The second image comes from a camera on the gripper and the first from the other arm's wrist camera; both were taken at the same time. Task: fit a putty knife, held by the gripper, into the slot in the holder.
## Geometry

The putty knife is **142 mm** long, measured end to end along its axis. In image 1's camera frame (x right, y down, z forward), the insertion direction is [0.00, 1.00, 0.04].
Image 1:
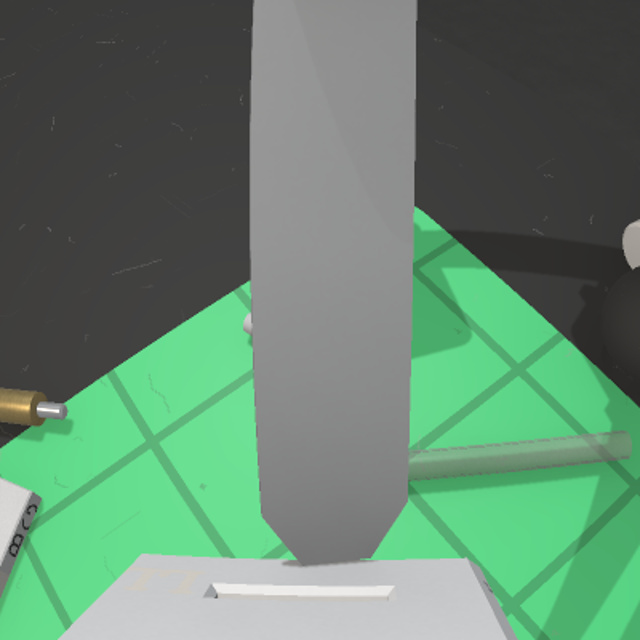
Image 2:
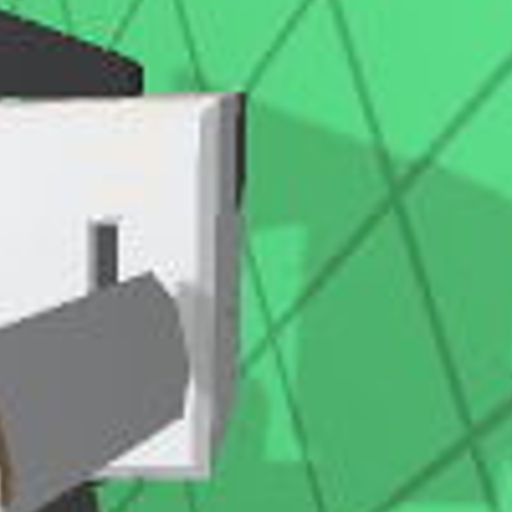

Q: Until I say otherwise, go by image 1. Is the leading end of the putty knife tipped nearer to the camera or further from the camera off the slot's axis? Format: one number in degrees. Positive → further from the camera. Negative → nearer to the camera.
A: 12

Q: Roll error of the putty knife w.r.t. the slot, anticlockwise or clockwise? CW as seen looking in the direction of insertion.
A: anticlockwise

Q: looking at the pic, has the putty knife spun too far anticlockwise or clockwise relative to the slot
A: anticlockwise

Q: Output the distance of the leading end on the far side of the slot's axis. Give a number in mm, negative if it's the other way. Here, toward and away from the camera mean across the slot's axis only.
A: 10.0

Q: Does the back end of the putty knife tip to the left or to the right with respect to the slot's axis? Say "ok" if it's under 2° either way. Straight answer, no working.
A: ok
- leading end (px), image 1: (336, 561)
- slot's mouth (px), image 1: (300, 593)
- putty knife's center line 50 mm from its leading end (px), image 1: (333, 165)
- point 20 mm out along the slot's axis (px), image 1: (295, 426)
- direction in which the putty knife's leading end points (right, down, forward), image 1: [-0.01, 0.97, 0.24]
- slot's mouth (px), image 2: (105, 306)
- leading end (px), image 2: (181, 336)
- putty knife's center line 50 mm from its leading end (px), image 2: (43, 406)
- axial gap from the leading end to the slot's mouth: 0.4 mm
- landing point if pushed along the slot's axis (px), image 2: (182, 336)
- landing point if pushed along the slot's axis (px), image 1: (336, 564)

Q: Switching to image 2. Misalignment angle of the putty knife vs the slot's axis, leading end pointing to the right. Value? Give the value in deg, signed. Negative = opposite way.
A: 12

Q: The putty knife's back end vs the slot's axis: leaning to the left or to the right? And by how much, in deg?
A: left, 12°
